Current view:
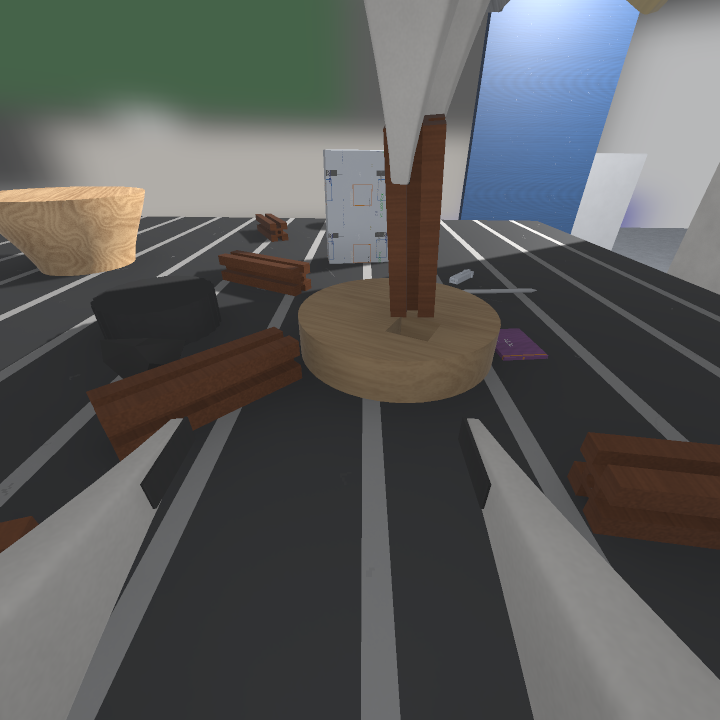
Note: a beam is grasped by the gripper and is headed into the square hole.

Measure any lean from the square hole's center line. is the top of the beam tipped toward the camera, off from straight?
yes

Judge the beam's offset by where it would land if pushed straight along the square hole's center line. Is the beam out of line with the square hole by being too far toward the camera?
No

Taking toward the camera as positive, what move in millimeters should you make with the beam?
9.1 mm

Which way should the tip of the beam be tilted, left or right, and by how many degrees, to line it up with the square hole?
Left, 3.6 degrees

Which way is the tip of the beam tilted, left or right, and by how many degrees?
Right, 3.6 degrees

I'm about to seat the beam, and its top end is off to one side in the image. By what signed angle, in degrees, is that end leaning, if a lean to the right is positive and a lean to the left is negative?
-3.6°

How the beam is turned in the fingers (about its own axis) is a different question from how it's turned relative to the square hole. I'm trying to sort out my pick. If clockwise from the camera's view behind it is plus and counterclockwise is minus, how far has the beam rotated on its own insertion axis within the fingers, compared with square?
-13.6°

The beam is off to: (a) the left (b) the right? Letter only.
a

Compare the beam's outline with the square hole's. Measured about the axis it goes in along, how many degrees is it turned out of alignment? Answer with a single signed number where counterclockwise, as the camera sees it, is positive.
+19.5 degrees
